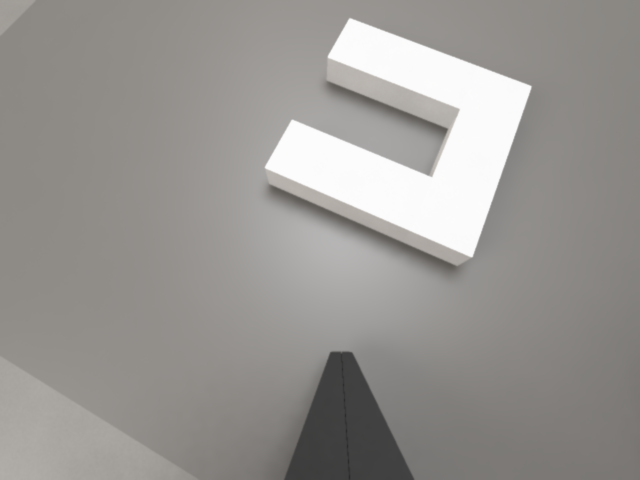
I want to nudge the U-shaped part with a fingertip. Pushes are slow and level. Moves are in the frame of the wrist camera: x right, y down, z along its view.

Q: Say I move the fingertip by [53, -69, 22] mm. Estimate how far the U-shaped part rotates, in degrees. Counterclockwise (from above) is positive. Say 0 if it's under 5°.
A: 26
